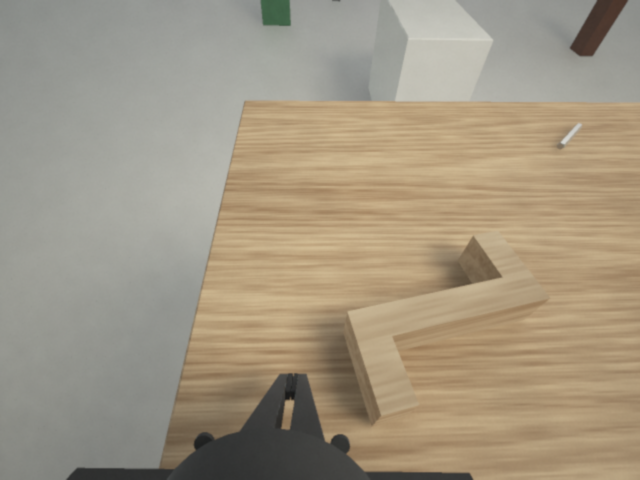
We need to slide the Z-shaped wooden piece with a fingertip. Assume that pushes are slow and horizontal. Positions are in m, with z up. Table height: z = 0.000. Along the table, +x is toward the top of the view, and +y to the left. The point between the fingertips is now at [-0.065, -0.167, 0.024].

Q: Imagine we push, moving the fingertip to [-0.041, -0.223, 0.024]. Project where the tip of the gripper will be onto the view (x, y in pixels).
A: [399, 331]

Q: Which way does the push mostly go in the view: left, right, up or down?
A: right

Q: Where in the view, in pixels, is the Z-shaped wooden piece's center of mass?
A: [442, 316]

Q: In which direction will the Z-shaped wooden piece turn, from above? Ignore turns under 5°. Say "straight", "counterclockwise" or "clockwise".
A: straight

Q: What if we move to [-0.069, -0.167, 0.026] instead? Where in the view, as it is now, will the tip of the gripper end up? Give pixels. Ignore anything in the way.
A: [292, 384]

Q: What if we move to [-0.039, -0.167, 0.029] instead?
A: [295, 323]
